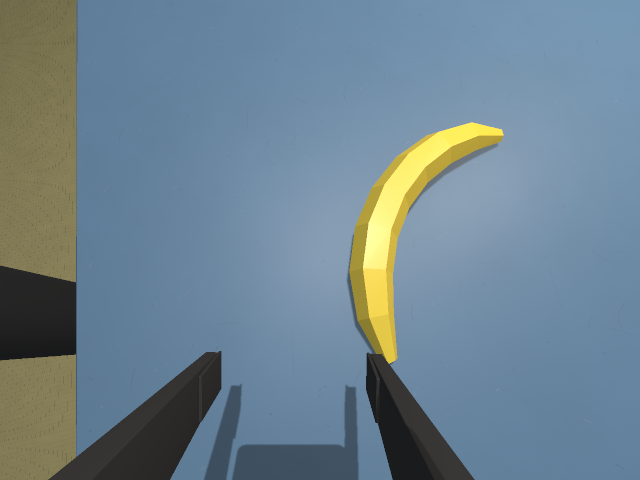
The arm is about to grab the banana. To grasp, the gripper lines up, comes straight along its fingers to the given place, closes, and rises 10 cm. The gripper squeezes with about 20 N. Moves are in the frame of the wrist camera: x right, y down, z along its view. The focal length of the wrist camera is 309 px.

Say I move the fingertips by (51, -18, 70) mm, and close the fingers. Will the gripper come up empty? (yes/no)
no
